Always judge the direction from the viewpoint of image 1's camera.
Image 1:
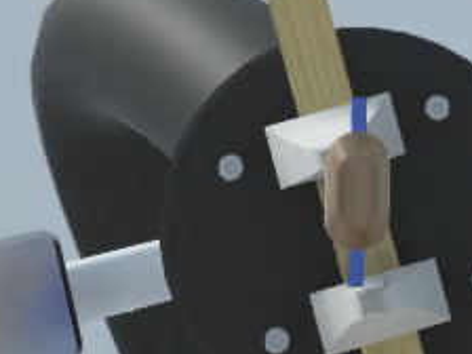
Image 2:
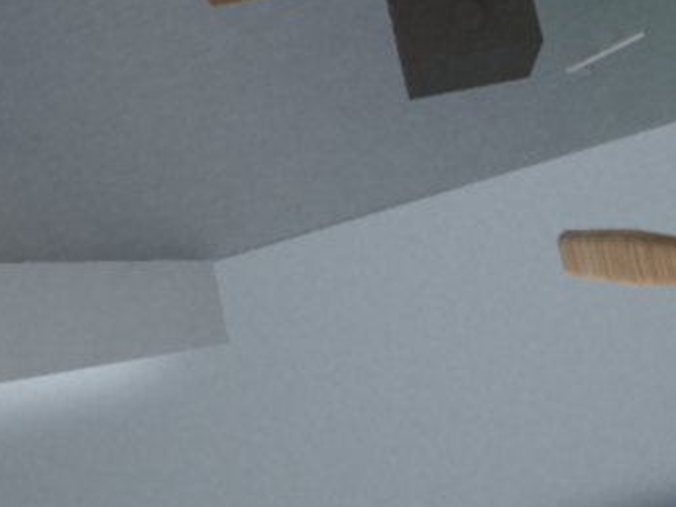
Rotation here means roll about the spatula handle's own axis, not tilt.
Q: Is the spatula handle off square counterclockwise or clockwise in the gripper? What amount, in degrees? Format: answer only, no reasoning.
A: 16.2° clockwise
